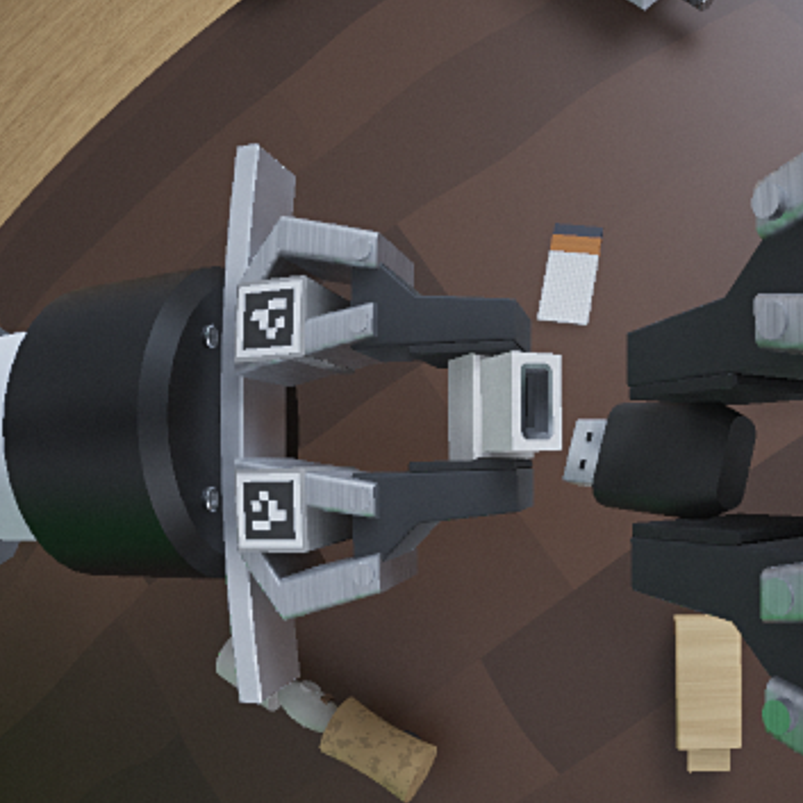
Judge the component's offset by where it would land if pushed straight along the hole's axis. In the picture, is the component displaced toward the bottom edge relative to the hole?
Yes
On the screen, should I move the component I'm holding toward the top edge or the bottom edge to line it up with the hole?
top
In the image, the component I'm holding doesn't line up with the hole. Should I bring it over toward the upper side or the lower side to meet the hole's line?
upper
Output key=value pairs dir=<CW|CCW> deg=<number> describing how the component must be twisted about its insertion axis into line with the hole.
dir=CCW deg=15.7
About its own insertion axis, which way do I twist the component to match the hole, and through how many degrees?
Counterclockwise, through 15.7 degrees.
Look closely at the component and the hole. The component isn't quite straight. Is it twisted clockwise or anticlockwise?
clockwise
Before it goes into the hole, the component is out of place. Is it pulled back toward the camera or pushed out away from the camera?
Pushed out
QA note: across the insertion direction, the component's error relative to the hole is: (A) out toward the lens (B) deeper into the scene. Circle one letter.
B
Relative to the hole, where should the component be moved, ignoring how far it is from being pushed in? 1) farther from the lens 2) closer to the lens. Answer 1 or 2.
2
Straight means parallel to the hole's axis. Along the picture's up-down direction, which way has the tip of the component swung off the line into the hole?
Upward
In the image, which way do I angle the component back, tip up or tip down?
Tip down
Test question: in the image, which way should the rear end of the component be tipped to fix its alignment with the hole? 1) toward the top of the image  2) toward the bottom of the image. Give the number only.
1
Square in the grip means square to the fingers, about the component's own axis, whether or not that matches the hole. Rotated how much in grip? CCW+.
-15.7°
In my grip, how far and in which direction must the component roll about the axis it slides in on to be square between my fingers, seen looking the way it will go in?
15.7° counterclockwise
